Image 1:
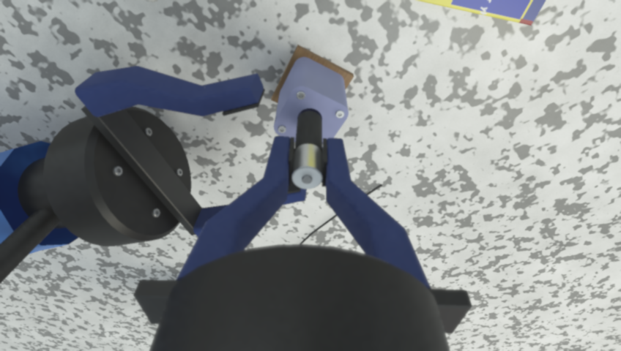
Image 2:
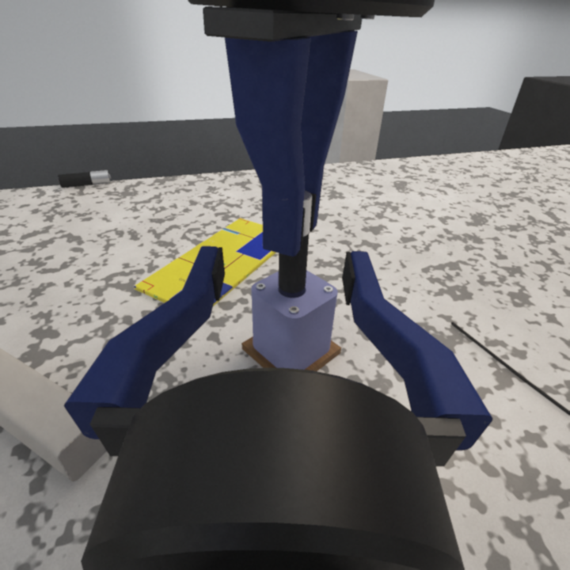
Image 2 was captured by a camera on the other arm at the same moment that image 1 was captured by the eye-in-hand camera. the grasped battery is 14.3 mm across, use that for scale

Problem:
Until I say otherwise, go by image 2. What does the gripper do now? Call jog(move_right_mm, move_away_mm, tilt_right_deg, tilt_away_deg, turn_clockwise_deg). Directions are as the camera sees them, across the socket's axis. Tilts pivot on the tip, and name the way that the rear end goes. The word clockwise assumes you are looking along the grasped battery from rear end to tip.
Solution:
jog(0.2, 0.0, 0, 0, 0)
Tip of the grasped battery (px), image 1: (309, 121)
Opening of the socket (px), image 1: (309, 119)
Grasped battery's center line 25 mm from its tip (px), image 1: (308, 146)
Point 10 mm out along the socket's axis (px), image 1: (309, 128)
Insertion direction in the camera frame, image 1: [0.02, -0.64, 0.77]
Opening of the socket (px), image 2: (292, 289)
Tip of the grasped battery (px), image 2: (291, 285)
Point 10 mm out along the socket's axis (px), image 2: (292, 273)
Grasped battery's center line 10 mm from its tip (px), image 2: (292, 269)
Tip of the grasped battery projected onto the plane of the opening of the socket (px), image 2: (291, 289)
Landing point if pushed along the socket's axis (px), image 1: (309, 119)
